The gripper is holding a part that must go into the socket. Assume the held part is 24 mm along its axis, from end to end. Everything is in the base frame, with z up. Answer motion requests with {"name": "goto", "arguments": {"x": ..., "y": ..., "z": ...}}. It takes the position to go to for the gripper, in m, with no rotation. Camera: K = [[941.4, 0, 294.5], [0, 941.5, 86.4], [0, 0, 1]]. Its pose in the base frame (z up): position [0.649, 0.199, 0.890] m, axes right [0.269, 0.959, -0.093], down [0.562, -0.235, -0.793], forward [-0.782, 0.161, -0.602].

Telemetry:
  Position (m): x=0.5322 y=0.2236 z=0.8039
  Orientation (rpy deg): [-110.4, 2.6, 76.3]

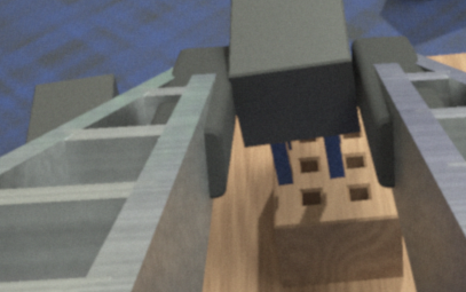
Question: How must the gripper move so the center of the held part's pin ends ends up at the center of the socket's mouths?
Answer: {"name": "goto", "arguments": {"x": 0.5264, "y": 0.2285, "z": 0.7932}}
